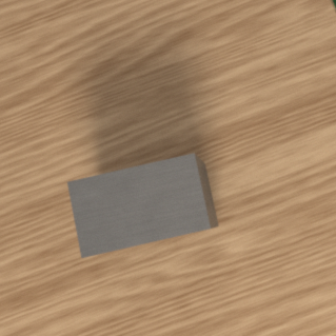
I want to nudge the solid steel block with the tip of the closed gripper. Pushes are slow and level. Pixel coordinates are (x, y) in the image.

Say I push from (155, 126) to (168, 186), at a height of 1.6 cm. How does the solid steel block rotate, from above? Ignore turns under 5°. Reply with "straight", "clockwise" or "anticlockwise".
clockwise
